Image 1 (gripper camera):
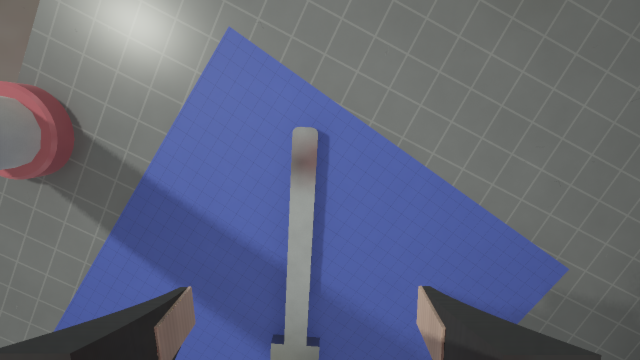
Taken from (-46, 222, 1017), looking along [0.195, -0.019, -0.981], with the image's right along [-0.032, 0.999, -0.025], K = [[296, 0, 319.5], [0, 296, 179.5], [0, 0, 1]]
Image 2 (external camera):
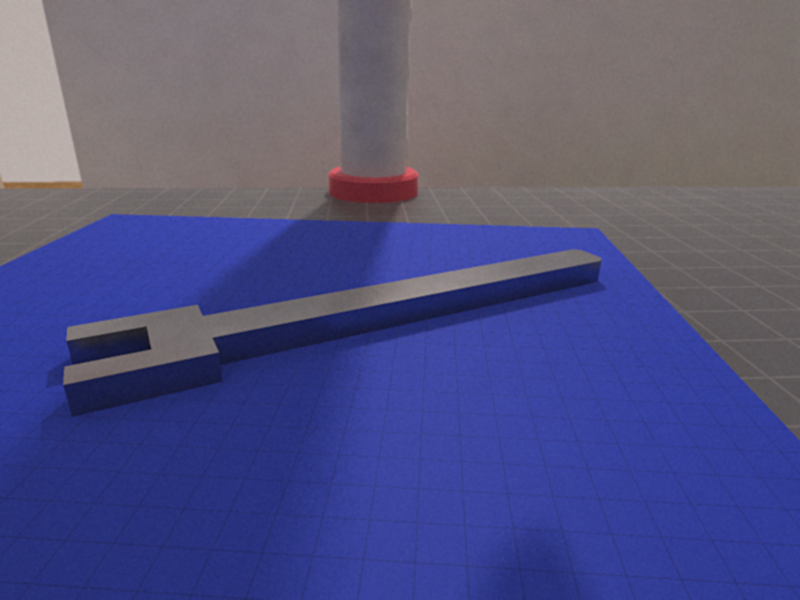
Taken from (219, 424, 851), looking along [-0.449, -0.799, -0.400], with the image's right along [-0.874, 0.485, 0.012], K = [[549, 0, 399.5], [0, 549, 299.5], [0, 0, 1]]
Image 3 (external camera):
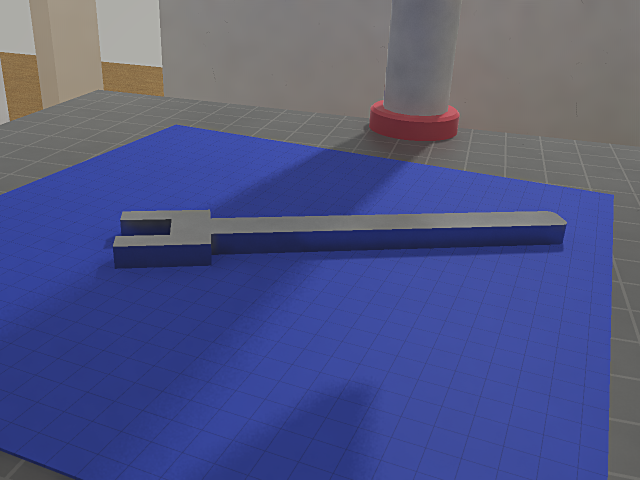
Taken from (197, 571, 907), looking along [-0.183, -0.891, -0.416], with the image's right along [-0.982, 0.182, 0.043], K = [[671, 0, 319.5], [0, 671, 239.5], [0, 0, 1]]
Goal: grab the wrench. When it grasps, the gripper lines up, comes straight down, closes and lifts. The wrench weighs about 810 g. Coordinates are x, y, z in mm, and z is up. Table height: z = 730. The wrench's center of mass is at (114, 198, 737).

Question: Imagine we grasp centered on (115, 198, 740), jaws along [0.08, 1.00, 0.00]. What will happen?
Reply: It's held firmly, and lifts cleanly.
